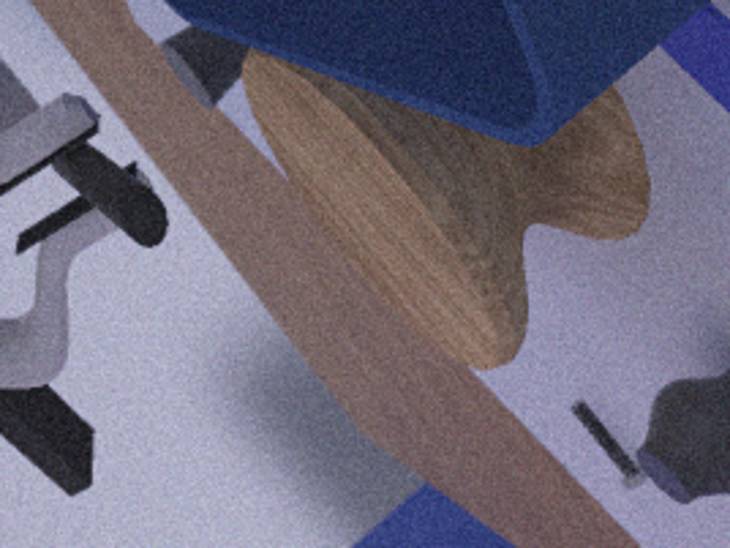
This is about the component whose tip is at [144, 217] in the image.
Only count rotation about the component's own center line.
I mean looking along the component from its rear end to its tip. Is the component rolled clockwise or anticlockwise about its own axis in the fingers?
Anticlockwise

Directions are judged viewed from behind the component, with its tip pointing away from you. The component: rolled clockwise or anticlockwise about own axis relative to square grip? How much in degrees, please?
Anticlockwise, 15.6°

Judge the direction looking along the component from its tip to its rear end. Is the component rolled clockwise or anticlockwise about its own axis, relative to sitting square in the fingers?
Clockwise

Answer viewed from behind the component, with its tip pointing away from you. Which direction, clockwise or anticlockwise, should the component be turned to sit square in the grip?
Clockwise

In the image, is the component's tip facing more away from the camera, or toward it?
Toward
